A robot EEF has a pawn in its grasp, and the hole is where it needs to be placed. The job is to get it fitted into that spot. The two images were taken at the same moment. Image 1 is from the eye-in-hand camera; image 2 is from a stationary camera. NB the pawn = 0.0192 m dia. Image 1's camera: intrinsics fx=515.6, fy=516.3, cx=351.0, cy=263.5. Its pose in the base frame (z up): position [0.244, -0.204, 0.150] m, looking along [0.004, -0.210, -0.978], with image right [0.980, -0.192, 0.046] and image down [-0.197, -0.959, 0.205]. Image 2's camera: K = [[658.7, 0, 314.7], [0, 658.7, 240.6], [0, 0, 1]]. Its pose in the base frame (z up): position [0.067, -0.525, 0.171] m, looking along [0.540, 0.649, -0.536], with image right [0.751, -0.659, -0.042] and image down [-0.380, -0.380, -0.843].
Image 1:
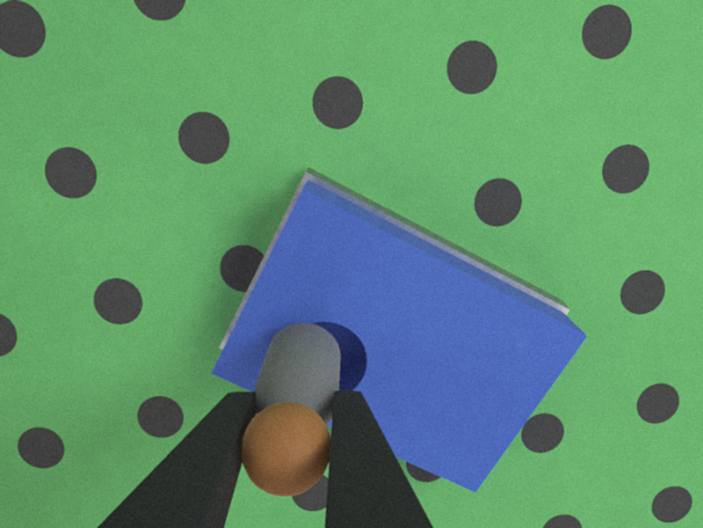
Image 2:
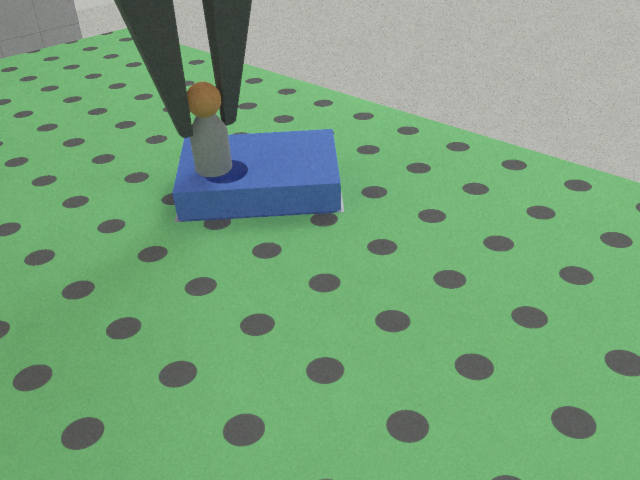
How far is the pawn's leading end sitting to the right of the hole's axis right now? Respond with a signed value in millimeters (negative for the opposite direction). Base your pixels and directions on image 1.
-5.5

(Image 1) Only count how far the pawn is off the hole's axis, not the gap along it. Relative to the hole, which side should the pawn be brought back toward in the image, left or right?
Right

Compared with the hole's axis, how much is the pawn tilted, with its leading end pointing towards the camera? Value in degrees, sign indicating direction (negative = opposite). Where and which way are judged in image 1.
0
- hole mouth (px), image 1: (324, 361)
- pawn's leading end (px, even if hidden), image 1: (304, 355)
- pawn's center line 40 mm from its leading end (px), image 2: (203, 97)
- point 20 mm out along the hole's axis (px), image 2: (220, 137)
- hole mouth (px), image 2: (225, 171)

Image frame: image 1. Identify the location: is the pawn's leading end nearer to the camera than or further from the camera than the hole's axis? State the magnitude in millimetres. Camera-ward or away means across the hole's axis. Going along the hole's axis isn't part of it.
nearer, 2.2 mm

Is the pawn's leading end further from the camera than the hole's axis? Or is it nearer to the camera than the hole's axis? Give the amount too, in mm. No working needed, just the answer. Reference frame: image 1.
nearer, 2.2 mm
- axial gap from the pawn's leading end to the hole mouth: 2.4 mm
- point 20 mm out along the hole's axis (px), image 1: (319, 401)
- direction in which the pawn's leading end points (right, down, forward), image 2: [0.04, 0.79, 0.62]
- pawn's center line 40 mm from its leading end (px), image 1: (285, 452)
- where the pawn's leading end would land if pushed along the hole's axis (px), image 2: (214, 171)
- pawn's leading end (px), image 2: (213, 167)
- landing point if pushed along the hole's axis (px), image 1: (305, 351)

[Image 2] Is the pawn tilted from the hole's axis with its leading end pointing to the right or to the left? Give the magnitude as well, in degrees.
0°

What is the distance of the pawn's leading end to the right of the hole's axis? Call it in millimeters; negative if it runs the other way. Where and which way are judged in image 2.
-5.8
